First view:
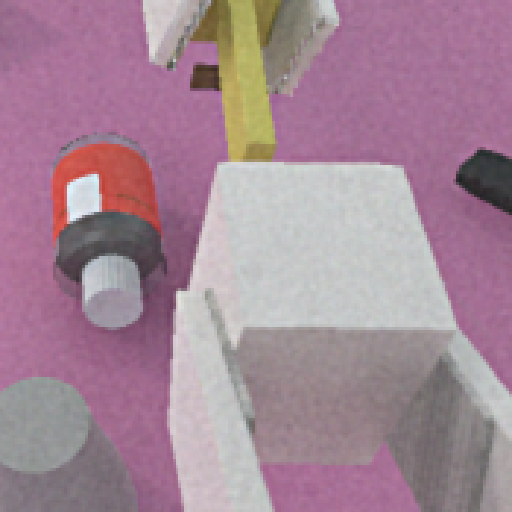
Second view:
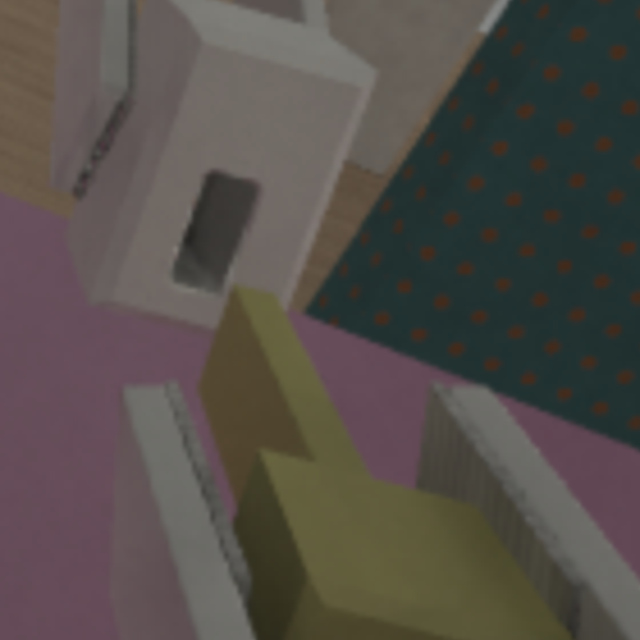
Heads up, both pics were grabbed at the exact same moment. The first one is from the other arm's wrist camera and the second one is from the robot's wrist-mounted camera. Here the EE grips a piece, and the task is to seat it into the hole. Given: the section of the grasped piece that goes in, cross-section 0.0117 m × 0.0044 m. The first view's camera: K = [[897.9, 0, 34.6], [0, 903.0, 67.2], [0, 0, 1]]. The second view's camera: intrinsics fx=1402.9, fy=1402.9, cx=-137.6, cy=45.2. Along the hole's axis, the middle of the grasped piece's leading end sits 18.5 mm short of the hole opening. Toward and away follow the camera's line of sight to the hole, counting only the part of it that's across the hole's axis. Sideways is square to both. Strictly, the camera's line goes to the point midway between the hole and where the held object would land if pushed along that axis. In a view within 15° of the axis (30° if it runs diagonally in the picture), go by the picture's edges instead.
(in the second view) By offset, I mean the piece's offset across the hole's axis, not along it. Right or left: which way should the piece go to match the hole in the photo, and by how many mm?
Right, 3.8 mm

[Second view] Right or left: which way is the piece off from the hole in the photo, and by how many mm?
Left, 3.8 mm

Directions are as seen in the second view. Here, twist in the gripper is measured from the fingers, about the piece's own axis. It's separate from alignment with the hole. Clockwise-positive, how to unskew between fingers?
-14°

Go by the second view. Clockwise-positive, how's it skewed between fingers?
+14°

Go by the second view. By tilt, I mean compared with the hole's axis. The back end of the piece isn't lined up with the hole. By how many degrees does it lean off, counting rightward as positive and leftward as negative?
-3°

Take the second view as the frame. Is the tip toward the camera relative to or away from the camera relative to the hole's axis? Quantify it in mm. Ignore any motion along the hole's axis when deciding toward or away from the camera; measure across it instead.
2.3 mm away

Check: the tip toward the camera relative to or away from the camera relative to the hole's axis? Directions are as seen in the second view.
away
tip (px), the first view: (254, 169)
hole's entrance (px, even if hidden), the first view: (275, 257)
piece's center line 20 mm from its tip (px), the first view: (241, 77)
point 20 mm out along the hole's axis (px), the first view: (252, 142)
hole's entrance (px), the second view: (214, 234)
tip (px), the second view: (236, 343)
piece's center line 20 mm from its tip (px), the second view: (281, 451)
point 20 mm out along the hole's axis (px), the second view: (263, 311)
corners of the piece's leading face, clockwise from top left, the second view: (232, 283), (277, 294), (239, 402), (195, 390)
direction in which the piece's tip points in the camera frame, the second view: [0.07, -0.24, 0.97]
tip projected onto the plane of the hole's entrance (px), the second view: (194, 269)
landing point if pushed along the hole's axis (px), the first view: (275, 275)

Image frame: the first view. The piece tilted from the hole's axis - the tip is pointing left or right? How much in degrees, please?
3° left

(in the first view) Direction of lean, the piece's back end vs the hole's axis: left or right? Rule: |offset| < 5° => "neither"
neither
